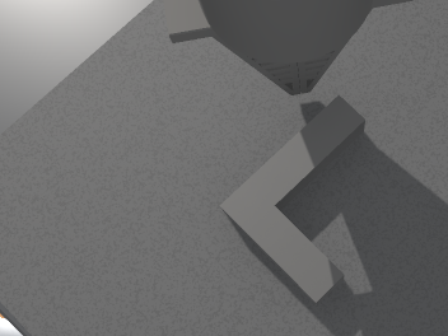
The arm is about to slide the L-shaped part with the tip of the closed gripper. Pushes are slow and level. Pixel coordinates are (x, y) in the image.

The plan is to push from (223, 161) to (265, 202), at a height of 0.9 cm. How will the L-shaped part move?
It slides, and turns counterclockwise by about 15° (seen from above).
